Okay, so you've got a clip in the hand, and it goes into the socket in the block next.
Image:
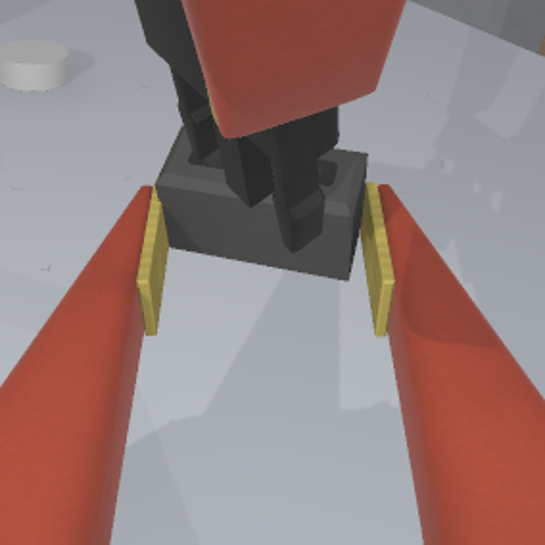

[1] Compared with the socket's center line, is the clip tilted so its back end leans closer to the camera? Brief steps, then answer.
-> If it were straight, the clip would be seen about 41° from end-on
It's seen about 37° from end-on
Its back end leans 41 - 37 = 4° closer to the camera, so its leading end points farther from the camera
Final answer: yes

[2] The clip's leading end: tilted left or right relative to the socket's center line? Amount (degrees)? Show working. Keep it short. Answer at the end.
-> Leading end at [253, 188]
10 mm back along its center line: [246, 147]
If it were straight, that would be at [250, 143]
The difference has a component of 3.7 px left
At about 6.85 px/mm, that's 3.7 / 6.85 = 0.5 mm
Its back end leans asin(0.5 / 10) = 3° that way, so its leading end points right
Final answer: 3° right

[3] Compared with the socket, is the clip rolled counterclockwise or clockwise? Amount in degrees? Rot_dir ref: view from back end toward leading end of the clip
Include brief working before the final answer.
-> Across its leading end, its midline runs from [238, 199] to [268, 178]
Matched to the socket, that would run from [249, 203] to [258, 174]
So it's rolled about 38° clockwise
Final answer: 38° clockwise

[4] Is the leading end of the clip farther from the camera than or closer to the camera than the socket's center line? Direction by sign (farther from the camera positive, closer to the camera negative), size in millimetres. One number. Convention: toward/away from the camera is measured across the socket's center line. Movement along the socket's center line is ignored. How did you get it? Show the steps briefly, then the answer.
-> Leading end at [253, 188], socket at [262, 162]
Gap along the axis ≈ 23.7 mm
Pushed straight in, it lands at [261, 274]
Its miss has a component of 111.2 px closer to the camera
Scale that way ≈ 4.03 px/mm
Offset = 111.2 / 4.03 = 27.6 mm
Final answer: -27.6

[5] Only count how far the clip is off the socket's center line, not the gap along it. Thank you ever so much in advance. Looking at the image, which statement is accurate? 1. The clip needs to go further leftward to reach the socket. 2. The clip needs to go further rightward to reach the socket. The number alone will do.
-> 2

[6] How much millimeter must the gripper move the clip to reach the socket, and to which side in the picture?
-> 1.8 mm to the right
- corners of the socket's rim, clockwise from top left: [196, 140], [339, 162], [332, 186], [186, 163]
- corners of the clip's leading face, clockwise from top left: [190, 150], [219, 131], [324, 231], [293, 254]
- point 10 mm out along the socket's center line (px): [259, 127]
